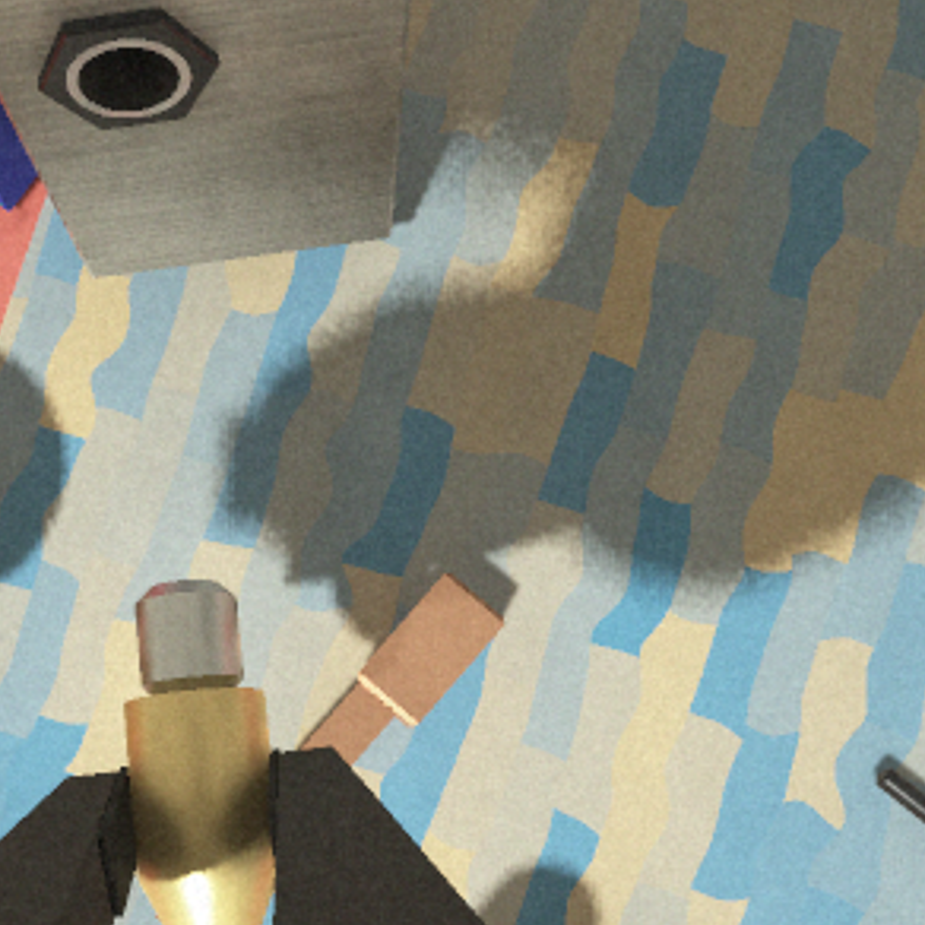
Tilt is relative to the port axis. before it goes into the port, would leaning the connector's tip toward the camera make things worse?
no
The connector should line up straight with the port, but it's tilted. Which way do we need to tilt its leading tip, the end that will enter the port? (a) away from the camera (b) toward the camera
b
